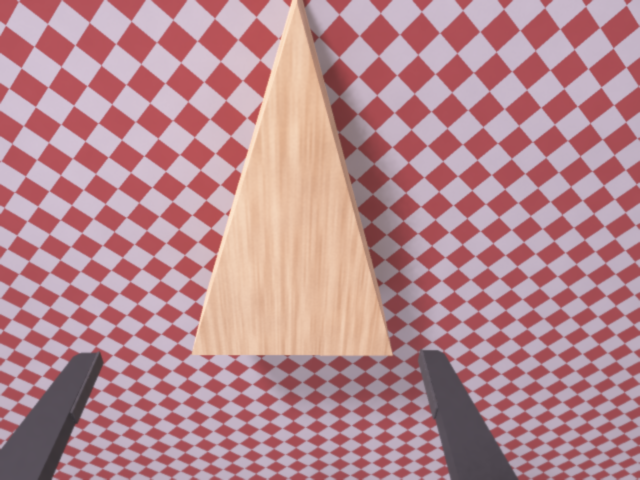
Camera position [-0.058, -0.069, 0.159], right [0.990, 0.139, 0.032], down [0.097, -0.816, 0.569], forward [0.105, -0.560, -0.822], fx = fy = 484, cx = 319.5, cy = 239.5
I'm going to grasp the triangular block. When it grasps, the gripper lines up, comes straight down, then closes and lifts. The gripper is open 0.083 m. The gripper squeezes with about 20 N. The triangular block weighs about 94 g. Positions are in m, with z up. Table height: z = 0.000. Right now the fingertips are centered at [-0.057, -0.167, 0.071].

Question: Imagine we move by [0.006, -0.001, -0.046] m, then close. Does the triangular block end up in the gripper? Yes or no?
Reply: Yes

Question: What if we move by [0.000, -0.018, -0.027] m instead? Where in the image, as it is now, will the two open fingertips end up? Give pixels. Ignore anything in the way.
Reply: [135, 331] and [389, 329]

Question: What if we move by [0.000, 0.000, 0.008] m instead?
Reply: [90, 382] and [425, 379]
